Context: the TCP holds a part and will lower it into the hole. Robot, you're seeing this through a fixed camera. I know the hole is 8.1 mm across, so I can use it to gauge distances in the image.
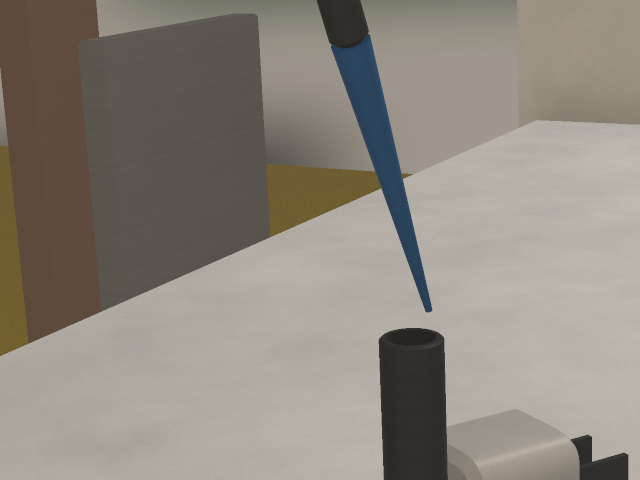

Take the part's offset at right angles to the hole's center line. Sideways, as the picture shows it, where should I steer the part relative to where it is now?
Further left

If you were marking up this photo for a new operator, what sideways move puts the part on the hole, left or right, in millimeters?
Left, 2.9 mm

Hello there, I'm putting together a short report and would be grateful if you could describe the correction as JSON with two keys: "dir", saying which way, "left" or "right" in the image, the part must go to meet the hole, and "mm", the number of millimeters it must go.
{"dir": "left", "mm": 2.9}

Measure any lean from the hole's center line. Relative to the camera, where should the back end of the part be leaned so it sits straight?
Away from the camera

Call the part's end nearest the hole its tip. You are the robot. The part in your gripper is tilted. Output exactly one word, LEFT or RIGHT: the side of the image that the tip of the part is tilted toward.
RIGHT
